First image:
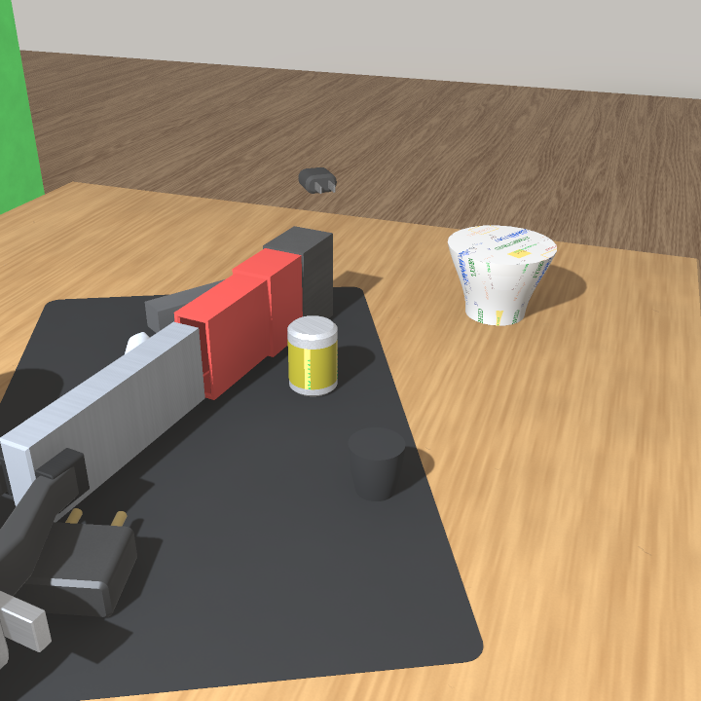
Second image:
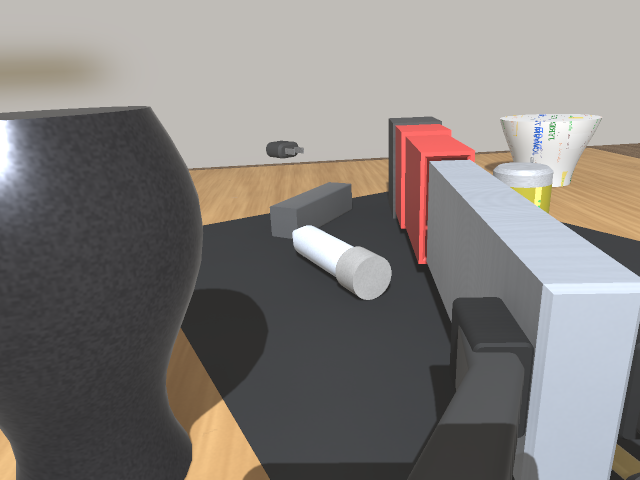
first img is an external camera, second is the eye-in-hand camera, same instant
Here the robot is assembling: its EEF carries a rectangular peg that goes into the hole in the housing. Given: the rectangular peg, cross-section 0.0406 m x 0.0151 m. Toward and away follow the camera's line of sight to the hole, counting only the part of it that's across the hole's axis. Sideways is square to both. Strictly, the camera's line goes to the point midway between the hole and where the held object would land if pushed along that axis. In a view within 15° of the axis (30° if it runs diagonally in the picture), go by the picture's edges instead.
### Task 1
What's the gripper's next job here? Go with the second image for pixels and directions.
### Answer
It's lined up and straight, so guide it straight in.

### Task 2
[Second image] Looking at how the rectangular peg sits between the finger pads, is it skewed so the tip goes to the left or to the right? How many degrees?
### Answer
0°
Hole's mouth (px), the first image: (194, 357)
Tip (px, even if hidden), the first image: (190, 359)
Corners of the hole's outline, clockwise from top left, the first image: (178, 318), (204, 324), (209, 394), (185, 387)
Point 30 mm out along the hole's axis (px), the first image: (158, 384)
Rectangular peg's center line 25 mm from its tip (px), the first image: (160, 382)
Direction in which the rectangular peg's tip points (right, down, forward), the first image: [0.43, -0.43, 0.79]
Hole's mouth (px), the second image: (445, 209)
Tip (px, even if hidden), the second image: (446, 211)
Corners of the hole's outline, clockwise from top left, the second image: (427, 159), (468, 157), (462, 257), (425, 258)
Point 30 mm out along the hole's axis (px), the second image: (462, 232)
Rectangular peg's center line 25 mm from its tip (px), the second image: (460, 231)
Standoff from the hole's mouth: 3 mm
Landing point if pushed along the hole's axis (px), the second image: (445, 209)
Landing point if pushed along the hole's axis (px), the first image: (194, 357)

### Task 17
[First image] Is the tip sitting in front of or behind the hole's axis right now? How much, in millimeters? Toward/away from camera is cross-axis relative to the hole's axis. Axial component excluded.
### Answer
0 mm
